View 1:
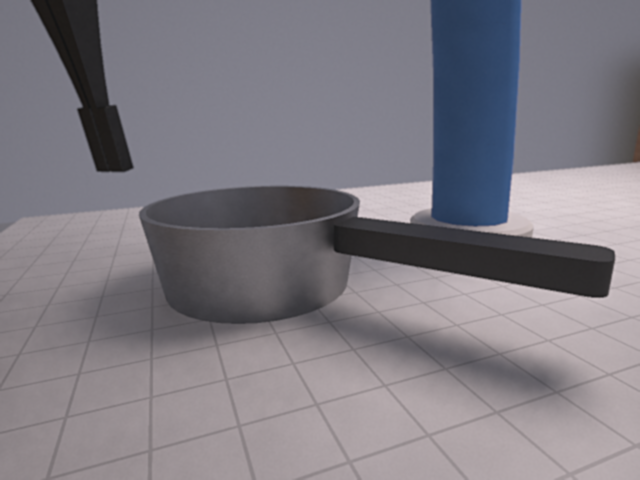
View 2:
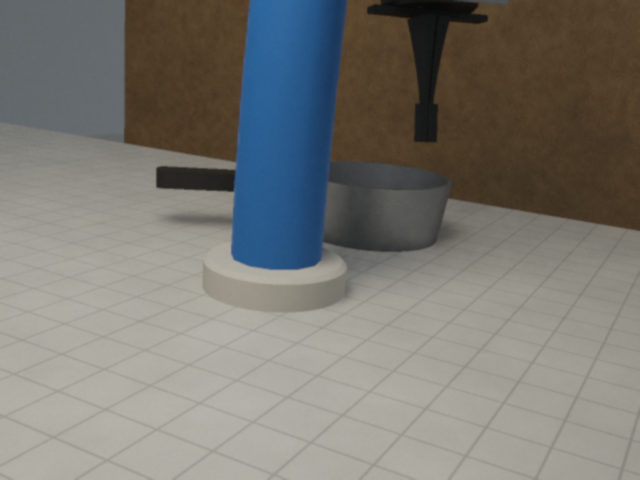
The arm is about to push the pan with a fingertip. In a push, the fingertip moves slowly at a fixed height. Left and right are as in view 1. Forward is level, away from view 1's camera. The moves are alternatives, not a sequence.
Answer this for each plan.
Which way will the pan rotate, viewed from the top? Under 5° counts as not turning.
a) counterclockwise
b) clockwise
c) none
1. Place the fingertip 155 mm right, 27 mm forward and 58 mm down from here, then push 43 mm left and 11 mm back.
c
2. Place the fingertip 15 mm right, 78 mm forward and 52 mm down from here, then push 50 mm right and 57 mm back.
c
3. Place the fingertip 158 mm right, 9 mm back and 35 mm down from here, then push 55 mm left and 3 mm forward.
b
